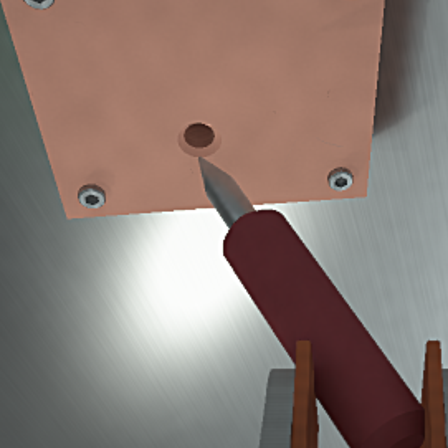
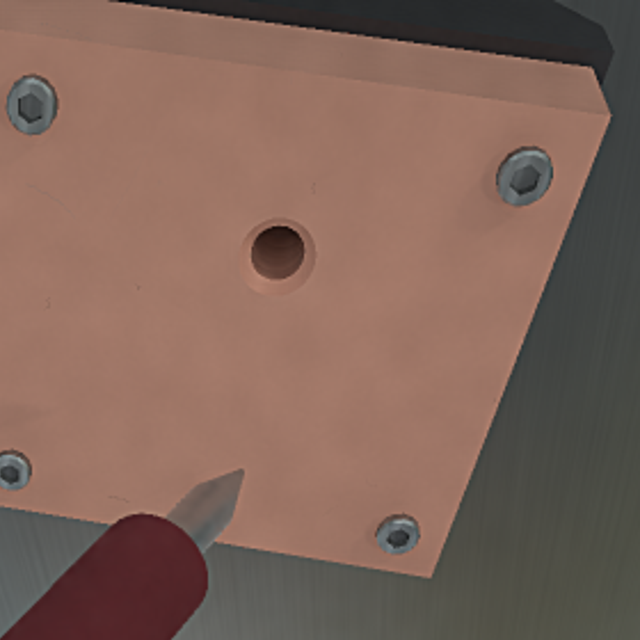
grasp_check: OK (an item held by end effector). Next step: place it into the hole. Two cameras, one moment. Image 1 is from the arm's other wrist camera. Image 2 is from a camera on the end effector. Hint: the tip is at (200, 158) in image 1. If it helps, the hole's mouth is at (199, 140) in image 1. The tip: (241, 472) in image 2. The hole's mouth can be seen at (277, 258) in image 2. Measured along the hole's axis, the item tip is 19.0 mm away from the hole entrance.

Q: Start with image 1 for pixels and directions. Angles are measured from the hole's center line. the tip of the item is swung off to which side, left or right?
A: left

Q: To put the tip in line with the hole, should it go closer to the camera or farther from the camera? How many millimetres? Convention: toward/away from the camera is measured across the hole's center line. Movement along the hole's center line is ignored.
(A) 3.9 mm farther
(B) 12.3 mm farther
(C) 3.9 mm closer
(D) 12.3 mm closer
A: B
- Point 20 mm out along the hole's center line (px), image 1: (209, 222)
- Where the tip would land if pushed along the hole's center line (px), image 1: (191, 78)
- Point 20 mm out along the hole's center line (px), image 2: (265, 354)
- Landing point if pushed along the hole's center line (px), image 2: (253, 375)
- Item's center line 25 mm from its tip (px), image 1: (277, 269)
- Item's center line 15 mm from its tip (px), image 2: (171, 548)

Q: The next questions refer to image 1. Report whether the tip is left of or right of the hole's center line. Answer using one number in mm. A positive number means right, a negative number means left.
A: -0.3

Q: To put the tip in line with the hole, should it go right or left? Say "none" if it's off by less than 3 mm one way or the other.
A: none
